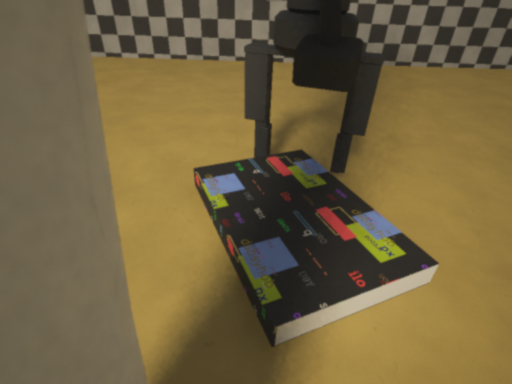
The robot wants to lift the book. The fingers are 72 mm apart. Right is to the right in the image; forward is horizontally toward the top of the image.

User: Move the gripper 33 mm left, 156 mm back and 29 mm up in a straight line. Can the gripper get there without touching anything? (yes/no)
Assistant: no
